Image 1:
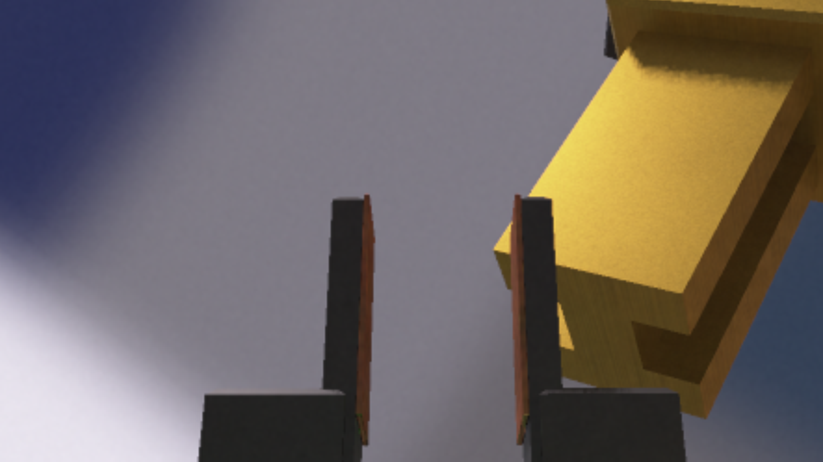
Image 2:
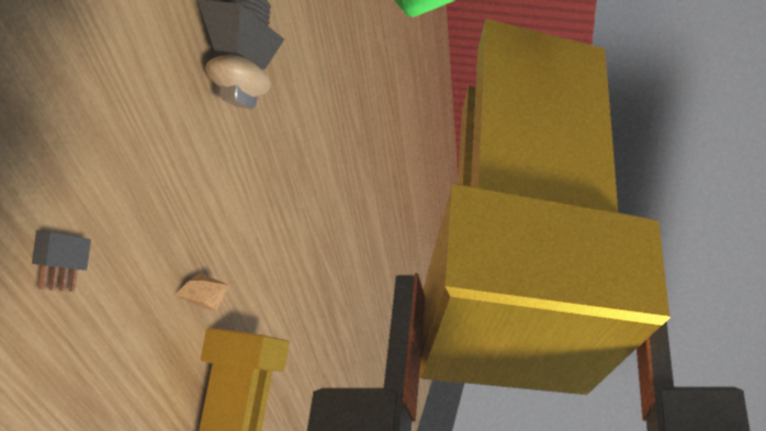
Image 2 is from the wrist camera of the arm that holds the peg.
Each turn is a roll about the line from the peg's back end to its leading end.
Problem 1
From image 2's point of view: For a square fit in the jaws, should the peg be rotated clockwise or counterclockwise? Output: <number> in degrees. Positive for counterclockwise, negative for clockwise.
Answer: 16
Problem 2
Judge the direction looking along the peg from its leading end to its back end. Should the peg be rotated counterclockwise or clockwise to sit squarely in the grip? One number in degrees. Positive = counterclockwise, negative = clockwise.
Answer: -16
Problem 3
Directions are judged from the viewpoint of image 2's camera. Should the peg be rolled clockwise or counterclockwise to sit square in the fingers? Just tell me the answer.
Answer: counterclockwise
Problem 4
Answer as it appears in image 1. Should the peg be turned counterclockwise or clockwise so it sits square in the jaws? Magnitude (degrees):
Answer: clockwise, 16 degrees
